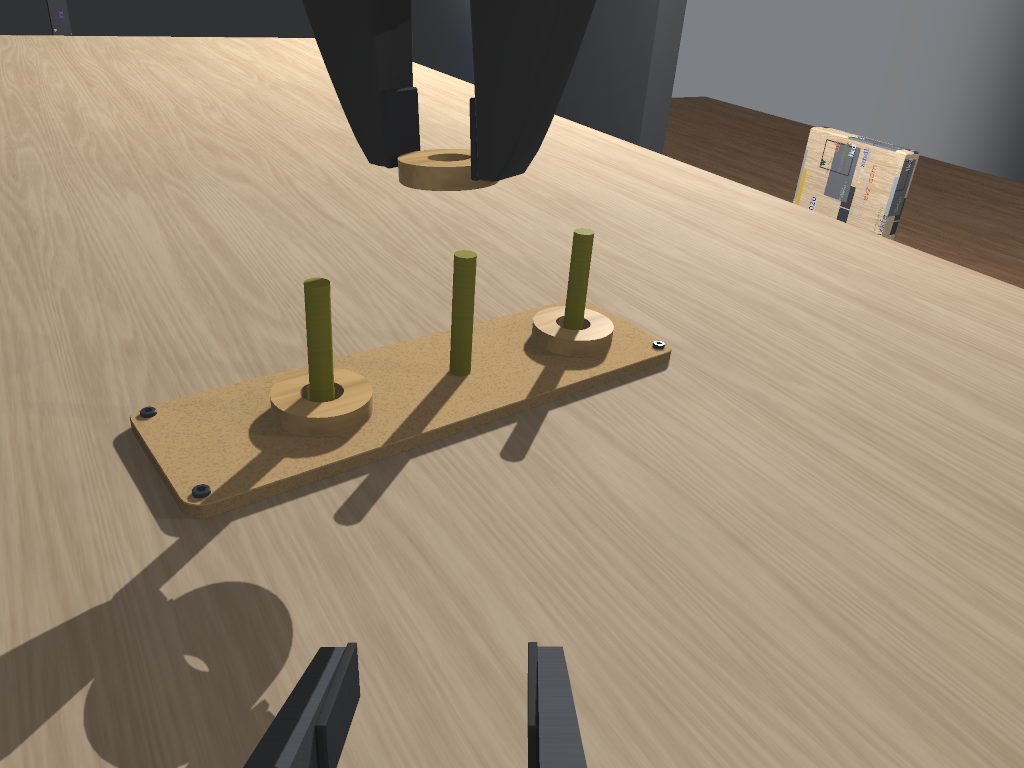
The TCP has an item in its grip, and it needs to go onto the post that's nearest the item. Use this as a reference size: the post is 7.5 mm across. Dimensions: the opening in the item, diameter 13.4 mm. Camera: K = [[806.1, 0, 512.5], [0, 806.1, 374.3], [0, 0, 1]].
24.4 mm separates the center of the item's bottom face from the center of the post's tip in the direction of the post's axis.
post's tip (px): [465, 254]
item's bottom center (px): [449, 180]
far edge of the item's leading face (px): [450, 170]
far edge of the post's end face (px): [465, 250]
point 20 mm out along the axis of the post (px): [468, 194]
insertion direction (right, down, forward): [-0.07, 0.88, 0.48]
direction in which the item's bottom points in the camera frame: [0.00, 0.91, 0.42]
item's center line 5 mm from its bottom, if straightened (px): [450, 164]
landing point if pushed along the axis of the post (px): [447, 255]
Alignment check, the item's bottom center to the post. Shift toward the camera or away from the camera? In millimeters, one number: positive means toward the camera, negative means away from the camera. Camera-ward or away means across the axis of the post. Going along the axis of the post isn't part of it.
-2
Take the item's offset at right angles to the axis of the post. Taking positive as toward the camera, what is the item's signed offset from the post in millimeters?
+2 mm
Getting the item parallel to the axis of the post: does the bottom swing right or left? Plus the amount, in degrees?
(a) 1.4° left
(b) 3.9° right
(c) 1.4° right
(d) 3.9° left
d
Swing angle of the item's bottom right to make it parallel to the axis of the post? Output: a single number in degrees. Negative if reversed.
-3.9
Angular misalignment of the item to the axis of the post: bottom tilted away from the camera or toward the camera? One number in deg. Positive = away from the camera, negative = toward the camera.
-3.7
